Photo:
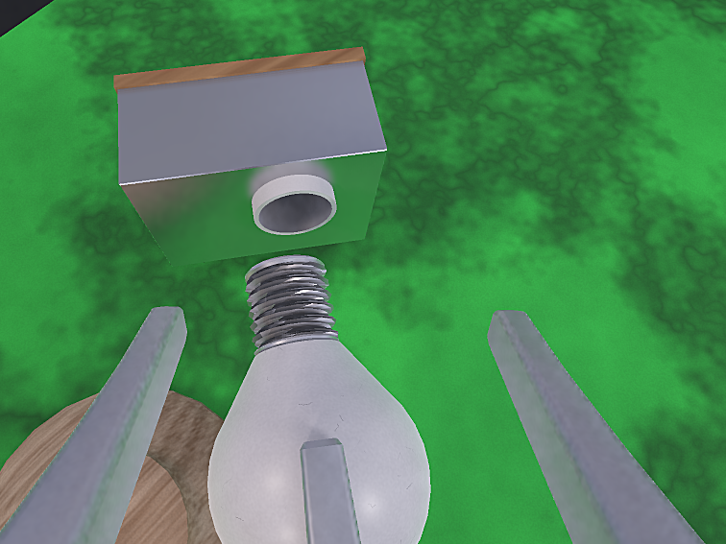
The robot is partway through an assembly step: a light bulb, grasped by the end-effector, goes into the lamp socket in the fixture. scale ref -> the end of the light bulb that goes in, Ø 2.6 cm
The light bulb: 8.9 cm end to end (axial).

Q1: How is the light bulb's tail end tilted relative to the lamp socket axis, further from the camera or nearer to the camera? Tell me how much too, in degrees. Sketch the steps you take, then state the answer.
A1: Leading end at x=284, y=271
30 mm back along its center line: x=300, y=365
If it were straight, that would be at x=299, y=365
The difference has a component of 0.6 px further from the camera
At about 0.74 px/mm, that's 0.6 / 0.74 = 0.8 mm
Its tail end leans asin(0.8 / 30) = 2° that way, so its leading end points nearer to the camera
=> further, 2°
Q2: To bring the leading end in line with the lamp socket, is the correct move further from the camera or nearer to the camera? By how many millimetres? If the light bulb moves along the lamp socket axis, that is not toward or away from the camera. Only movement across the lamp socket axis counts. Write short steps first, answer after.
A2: Leading end at x=284, y=271, lamp socket at x=295, y=214
Gap along the axis ≈ 26.6 mm
Pushed straight in, it lands at x=273, y=199
Its miss has a component of 18.6 px nearer to the camera
Scale that way ≈ 1.53 px/mm
Offset = 18.6 / 1.53 = 12.2 mm
=> further, 12.2 mm
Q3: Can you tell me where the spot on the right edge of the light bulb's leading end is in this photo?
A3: x=321, y=264
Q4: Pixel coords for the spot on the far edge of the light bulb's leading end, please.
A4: x=287, y=284
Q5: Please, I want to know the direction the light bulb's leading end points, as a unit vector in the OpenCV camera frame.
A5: [-0.17, -0.92, 0.35]
